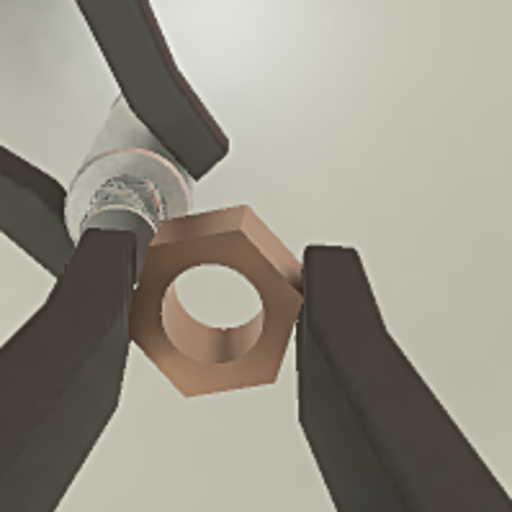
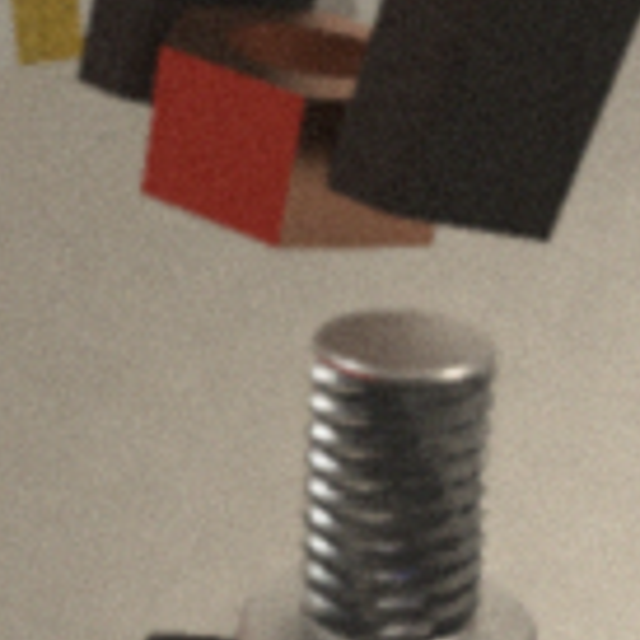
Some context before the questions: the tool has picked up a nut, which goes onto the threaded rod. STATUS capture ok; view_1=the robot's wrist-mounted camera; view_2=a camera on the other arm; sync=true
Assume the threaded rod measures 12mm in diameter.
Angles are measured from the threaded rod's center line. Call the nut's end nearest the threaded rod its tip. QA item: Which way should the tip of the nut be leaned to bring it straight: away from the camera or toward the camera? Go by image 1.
The tip should be leaned 4° away from the camera.

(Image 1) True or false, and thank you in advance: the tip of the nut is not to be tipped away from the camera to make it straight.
False

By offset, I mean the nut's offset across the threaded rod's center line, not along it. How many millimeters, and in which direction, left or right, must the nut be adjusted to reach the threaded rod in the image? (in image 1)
14.0 mm, left

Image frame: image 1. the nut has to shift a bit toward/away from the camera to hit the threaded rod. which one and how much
toward, 1.3 mm

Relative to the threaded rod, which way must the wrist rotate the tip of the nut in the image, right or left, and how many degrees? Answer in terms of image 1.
Left, 7 degrees

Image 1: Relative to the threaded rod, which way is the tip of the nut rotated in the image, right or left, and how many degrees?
Right, 7 degrees
